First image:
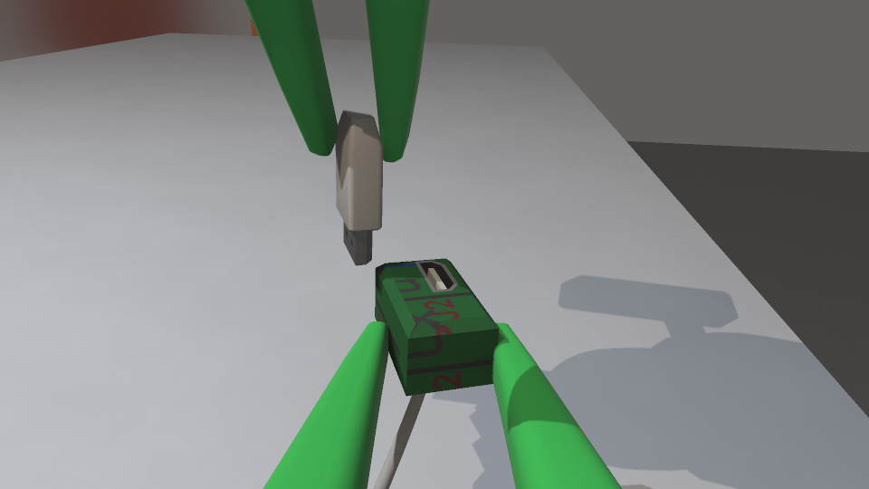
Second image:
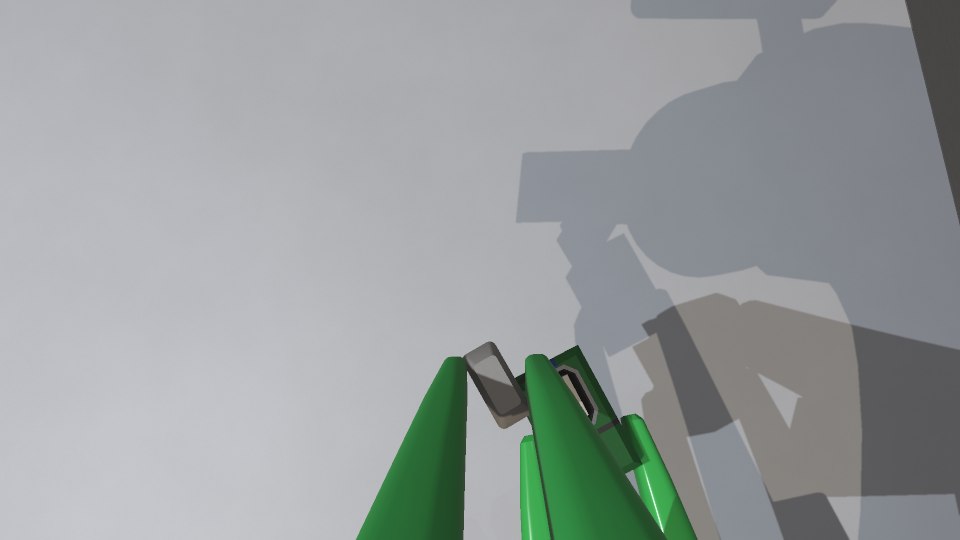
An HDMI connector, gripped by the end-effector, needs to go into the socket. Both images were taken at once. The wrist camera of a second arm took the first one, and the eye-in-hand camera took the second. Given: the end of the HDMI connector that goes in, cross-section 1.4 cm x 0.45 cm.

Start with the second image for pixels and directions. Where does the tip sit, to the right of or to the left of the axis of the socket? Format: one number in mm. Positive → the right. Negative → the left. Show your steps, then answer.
Tip at (494, 385), socket at (575, 395)
Gap along the axis ≈ 1.9 mm
Pushed straight in, it lands at (494, 385)
Its miss has a component of 81.0 px to the left
Scale that way ≈ 4.01 px/mm
Offset = 81.0 / 4.01 = 20.2 mm
Final answer: -20.2

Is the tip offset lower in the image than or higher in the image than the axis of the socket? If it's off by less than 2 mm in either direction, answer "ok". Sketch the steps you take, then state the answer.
Tip at (494, 385), socket at (575, 395)
Gap along the axis ≈ 1.9 mm
Pushed straight in, it lands at (494, 385)
Its miss has a component of 10.4 px toward the top of the picture
Scale that way ≈ 4.07 px/mm
Offset = 10.4 / 4.07 = 2.6 mm
Final answer: Higher

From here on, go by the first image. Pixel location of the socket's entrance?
(437, 275)

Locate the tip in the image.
(358, 253)

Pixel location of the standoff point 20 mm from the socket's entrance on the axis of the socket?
(442, 194)

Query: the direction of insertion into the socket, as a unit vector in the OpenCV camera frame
[-0.05, 0.92, 0.40]

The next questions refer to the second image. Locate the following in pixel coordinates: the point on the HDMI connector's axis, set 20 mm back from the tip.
(496, 384)

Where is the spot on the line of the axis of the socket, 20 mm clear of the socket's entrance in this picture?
(588, 396)

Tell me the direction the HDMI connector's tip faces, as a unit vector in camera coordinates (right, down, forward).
[0.01, 0.17, 0.98]

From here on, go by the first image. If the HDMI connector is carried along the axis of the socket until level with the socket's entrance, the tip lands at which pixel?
(358, 260)
